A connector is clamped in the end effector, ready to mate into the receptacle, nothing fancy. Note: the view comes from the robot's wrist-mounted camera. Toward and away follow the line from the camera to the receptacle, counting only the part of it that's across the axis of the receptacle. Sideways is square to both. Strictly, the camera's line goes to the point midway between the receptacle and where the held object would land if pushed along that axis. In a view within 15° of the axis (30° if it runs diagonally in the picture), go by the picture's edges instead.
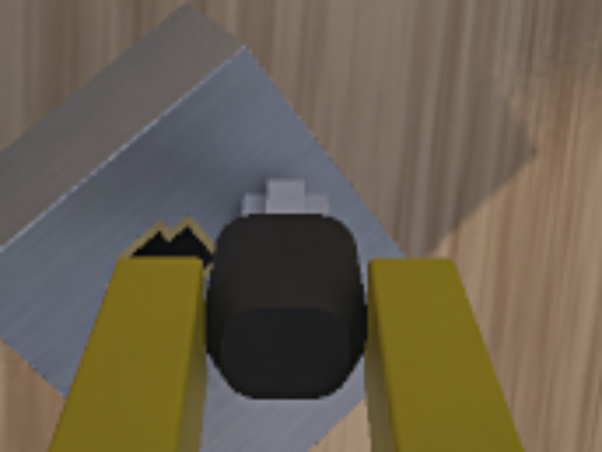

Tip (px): (285, 216)
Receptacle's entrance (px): (168, 271)
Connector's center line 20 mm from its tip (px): (285, 282)
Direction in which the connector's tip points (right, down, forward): [0.00, -0.19, 0.98]
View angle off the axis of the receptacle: 30 degrees
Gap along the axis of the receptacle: 2.2 mm
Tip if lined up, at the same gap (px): (172, 278)
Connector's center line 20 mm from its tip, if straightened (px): (344, 282)
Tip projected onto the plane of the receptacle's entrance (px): (280, 210)
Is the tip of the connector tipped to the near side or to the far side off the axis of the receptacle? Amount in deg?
12 degrees to the far side
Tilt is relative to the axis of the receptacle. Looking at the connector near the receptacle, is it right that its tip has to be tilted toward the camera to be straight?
Yes
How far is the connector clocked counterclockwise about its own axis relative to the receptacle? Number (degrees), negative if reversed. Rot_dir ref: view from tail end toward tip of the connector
-36
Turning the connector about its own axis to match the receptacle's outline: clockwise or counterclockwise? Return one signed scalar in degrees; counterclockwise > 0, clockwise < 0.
36
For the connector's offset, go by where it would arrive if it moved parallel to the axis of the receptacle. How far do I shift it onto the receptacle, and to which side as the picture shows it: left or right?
17.5 mm to the left
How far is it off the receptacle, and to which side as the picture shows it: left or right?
17.5 mm to the right
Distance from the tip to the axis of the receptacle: 17.7 mm
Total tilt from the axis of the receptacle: 21 degrees
